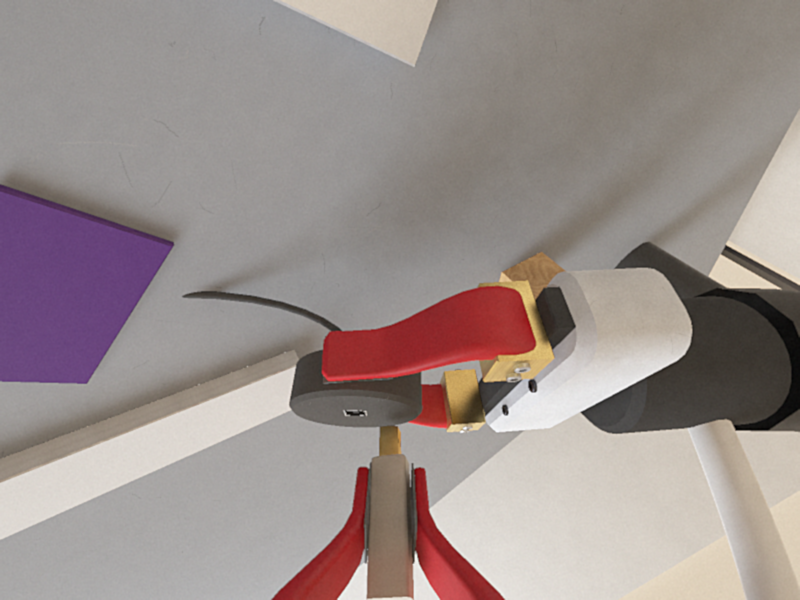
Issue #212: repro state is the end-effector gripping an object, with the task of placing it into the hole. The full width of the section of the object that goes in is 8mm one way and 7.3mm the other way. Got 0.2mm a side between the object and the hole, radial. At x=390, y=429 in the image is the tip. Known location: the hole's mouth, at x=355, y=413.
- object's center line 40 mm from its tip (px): x=390, y=550
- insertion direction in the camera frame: [0.01, -0.85, 0.53]
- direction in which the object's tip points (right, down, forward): [-0.02, -0.69, 0.72]
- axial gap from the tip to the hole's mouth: 4.0 mm
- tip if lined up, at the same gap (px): x=354, y=423
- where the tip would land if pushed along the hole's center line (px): x=390, y=419
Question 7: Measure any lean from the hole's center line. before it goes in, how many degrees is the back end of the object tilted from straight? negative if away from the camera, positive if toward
+14°
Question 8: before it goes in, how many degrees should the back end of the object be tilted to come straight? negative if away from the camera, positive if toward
-14°
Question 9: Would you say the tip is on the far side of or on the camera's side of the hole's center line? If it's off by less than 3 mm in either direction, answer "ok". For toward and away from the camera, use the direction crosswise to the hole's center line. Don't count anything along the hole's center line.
far side
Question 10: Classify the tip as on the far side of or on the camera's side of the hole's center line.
far side
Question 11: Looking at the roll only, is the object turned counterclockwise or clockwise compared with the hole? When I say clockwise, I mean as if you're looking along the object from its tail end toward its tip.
counterclockwise
